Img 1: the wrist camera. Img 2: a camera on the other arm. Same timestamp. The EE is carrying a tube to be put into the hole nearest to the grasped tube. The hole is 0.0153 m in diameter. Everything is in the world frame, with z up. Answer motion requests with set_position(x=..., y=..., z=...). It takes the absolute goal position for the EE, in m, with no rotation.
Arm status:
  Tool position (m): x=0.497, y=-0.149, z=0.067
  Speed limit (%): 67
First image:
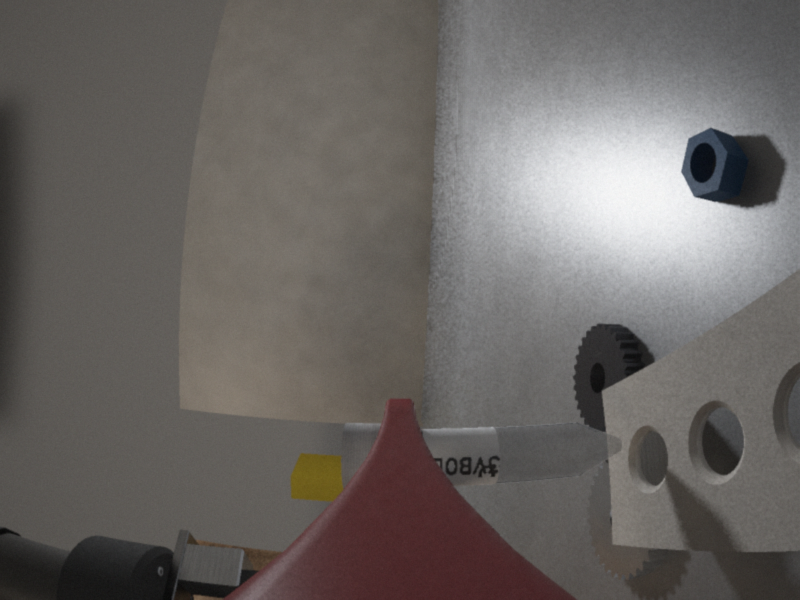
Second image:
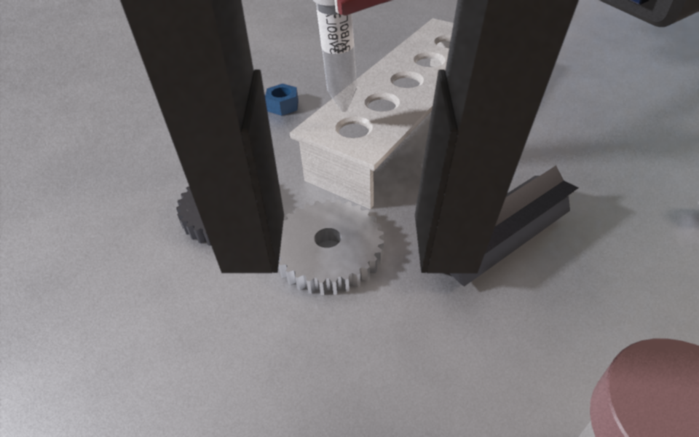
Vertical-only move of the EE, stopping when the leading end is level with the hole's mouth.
set_position(x=0.497, y=-0.149, z=0.059)
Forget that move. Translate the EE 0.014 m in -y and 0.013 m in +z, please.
set_position(x=0.497, y=-0.163, z=0.080)
